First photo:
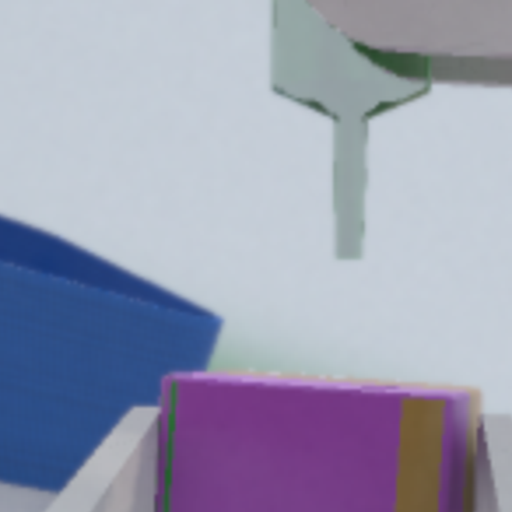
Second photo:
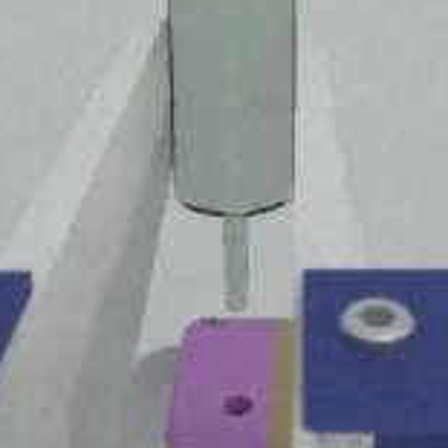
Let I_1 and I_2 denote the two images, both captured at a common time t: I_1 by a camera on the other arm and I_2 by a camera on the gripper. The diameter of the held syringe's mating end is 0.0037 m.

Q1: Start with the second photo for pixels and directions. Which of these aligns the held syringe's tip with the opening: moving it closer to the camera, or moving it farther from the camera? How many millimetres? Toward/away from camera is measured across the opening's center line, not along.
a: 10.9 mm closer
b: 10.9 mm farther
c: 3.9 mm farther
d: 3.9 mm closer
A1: d
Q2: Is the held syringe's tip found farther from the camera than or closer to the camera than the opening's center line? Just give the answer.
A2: farther
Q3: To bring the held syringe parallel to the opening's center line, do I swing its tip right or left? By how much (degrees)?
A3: 0°
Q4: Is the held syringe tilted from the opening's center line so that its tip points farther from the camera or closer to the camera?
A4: closer
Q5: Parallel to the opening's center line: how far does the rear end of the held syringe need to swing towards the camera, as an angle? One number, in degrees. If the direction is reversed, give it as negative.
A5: 3
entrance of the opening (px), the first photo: [377, 386]
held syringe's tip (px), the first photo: [348, 258]
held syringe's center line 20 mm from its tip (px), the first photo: [351, 68]
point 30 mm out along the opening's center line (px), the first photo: [395, 100]
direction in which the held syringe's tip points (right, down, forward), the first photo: [-0.01, 1.00, -0.02]
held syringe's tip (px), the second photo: [236, 306]
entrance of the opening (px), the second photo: [237, 406]
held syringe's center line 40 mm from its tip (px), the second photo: [232, 31]
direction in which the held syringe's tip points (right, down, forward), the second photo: [0.00, 0.97, 0.23]
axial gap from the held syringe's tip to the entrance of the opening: 13.2 mm
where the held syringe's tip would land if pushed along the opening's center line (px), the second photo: [237, 388]
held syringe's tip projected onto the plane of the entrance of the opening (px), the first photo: [340, 384]
